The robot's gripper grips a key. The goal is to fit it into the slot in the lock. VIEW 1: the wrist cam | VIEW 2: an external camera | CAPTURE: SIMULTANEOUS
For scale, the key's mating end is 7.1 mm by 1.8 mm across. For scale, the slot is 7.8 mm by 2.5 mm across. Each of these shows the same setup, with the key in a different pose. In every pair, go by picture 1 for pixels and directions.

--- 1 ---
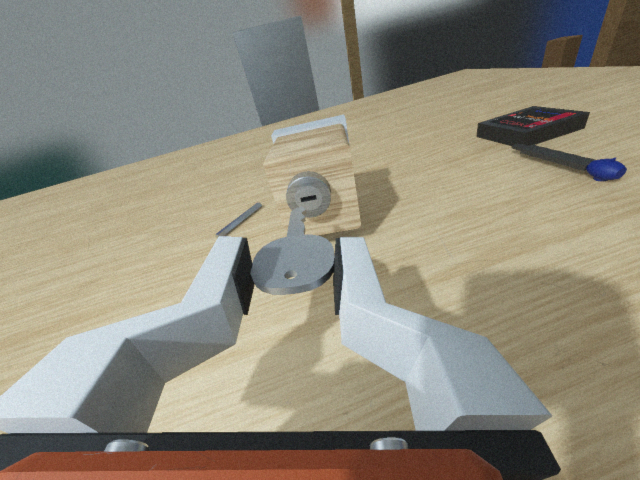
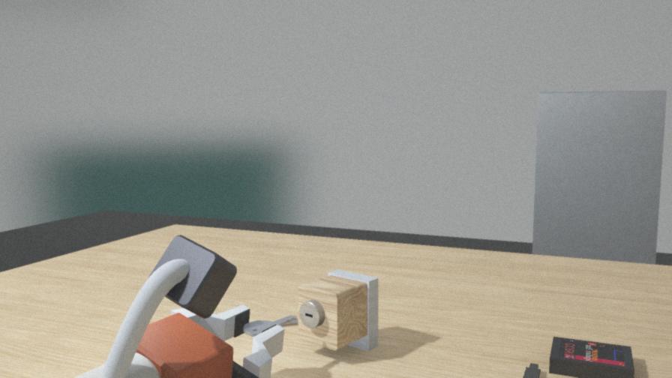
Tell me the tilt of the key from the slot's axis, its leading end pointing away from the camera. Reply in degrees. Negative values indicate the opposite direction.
1
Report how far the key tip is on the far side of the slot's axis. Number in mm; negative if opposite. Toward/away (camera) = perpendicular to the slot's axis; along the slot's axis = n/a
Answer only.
-0.3
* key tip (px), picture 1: (299, 209)

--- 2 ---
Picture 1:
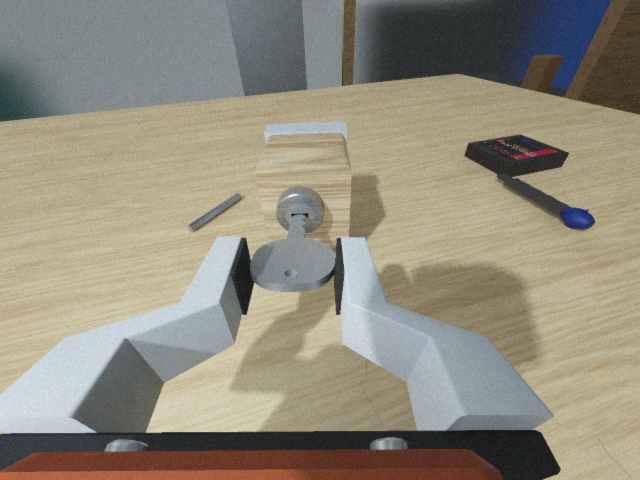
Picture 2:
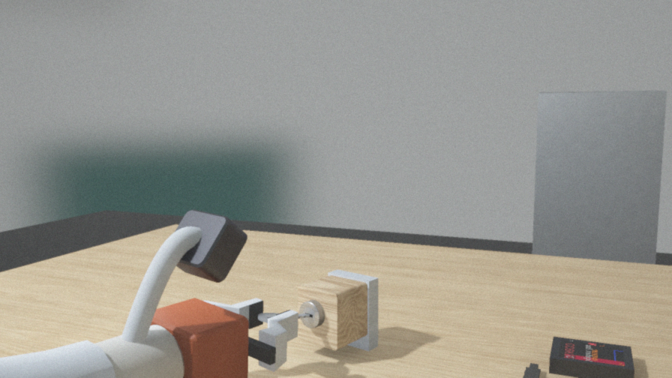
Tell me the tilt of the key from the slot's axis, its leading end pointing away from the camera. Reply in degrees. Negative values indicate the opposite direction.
11
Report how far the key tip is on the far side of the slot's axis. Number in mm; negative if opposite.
0.1
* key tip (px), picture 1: (299, 216)

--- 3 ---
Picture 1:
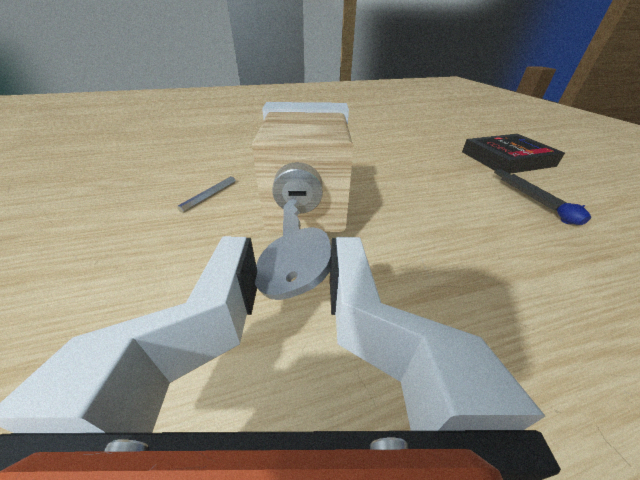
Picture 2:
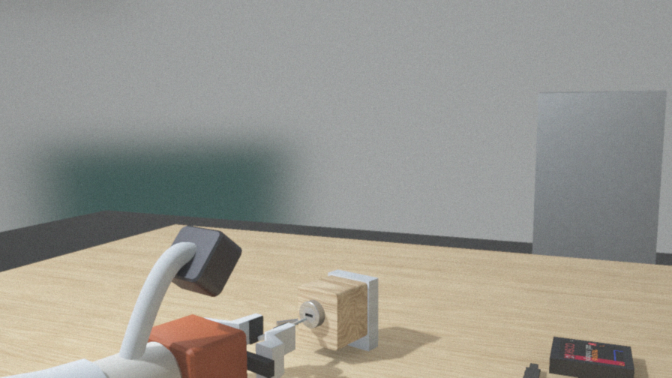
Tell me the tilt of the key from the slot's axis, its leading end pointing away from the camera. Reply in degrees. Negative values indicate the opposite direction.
1
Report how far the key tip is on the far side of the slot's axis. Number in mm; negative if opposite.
3.6
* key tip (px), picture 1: (291, 201)

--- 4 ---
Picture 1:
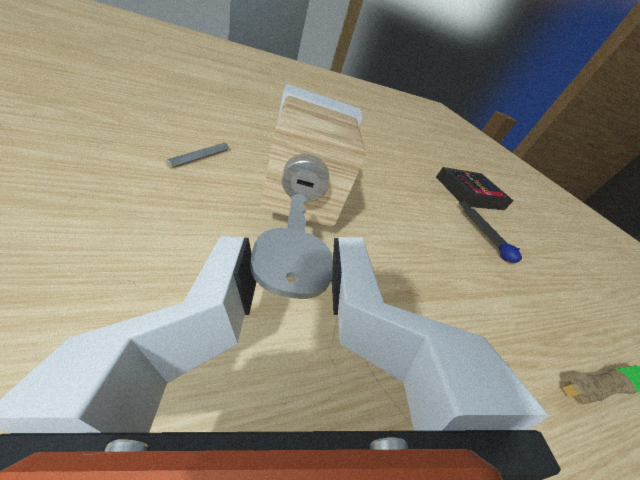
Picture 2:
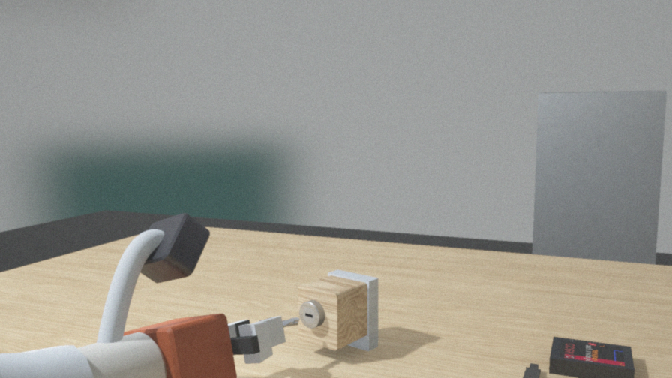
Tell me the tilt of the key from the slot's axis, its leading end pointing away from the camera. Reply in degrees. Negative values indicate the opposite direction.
-1
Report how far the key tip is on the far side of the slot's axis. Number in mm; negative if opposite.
-0.1
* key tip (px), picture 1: (300, 196)

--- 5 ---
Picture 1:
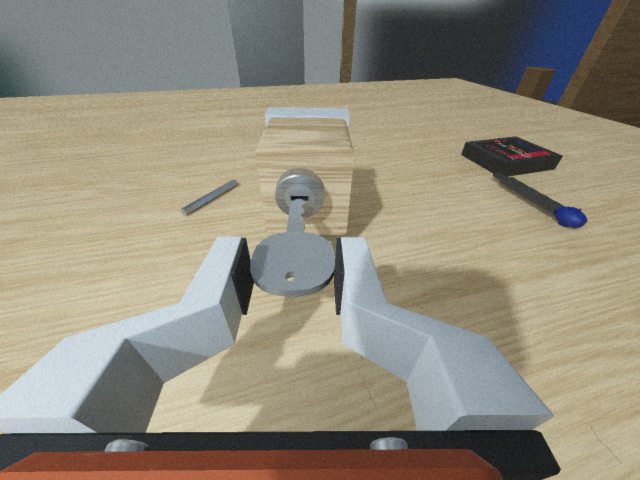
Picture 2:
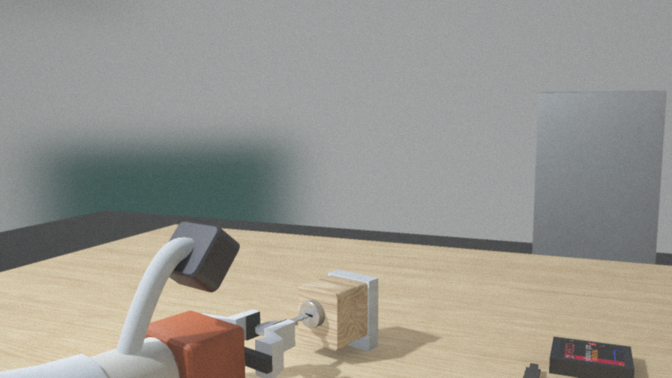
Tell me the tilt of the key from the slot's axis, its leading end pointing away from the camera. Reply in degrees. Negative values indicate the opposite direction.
0
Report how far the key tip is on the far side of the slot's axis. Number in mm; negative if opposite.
0.0
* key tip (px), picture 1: (299, 200)

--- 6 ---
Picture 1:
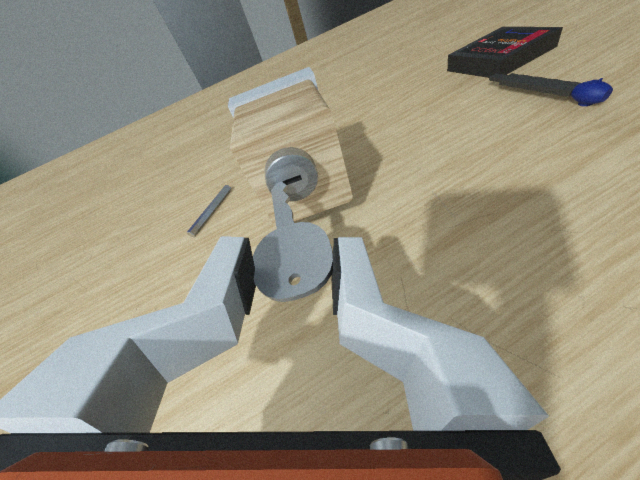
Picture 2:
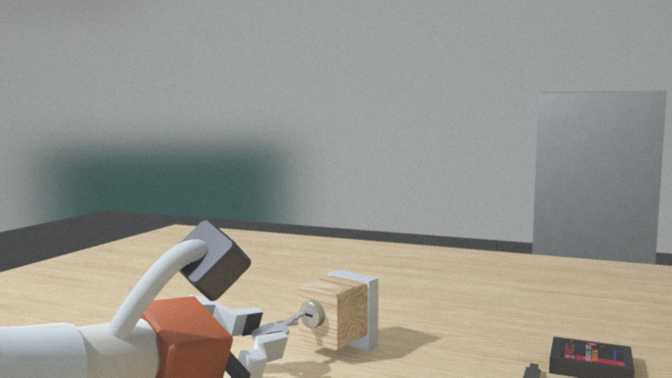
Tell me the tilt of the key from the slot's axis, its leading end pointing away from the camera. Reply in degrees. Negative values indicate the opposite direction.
-10
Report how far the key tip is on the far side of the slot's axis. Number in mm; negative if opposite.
0.3
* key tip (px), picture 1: (279, 184)
